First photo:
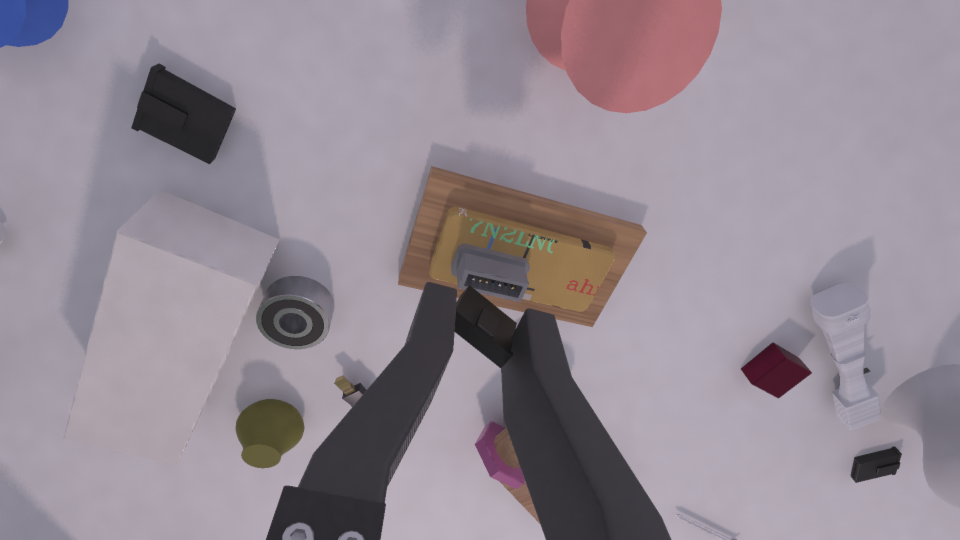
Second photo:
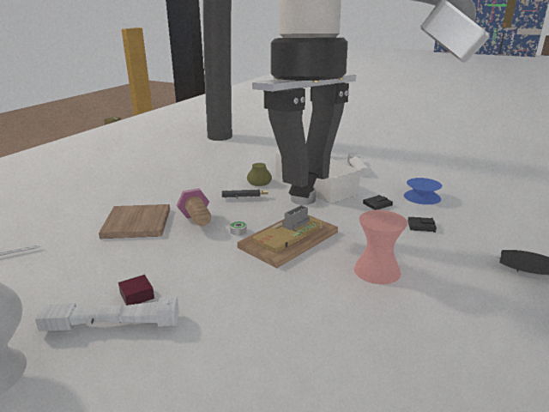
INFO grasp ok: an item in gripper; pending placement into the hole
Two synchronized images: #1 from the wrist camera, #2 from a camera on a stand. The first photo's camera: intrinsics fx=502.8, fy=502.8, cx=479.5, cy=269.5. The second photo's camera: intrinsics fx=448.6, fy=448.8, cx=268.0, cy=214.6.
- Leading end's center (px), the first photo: [488, 308]
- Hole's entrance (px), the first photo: [493, 286]
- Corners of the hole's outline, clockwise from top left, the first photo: [468, 273], [523, 286], [517, 298], [463, 285]
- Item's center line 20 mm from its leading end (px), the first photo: [479, 333]
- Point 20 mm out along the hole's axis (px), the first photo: [500, 321]
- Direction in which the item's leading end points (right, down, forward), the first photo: [0.15, -0.29, 0.95]
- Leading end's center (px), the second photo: [298, 195]
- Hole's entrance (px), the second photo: [296, 210]
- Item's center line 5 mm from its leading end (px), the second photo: [300, 191]
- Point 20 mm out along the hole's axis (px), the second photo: [296, 190]
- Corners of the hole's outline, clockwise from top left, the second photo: [286, 212], [301, 205], [305, 207], [291, 214]
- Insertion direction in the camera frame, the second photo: [0.01, 0.89, 0.45]
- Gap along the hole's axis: 13.6 mm
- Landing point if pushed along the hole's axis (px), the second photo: [298, 209]
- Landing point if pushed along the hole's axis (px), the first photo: [485, 285]
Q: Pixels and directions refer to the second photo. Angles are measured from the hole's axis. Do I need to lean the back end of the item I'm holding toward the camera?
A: Yes.
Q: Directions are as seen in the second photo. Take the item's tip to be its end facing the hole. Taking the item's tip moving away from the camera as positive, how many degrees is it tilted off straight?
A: -6.6°
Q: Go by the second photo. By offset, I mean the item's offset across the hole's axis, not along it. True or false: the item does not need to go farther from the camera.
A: True
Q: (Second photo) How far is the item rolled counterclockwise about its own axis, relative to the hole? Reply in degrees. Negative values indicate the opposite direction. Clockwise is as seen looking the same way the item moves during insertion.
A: -19.0
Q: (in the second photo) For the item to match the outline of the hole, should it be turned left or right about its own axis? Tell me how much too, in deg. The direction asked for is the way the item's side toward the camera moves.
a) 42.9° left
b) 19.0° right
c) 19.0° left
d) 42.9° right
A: b
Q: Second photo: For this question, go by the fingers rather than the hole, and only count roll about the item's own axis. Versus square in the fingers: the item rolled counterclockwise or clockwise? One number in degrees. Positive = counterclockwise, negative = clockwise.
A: -20.0
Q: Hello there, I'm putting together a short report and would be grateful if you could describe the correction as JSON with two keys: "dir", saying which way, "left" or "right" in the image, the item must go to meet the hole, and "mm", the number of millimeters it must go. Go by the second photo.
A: {"dir": "left", "mm": 1.7}
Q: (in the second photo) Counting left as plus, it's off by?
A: -1.7 mm
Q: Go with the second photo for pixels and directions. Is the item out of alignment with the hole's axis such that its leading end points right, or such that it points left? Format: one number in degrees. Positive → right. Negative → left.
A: -20.5
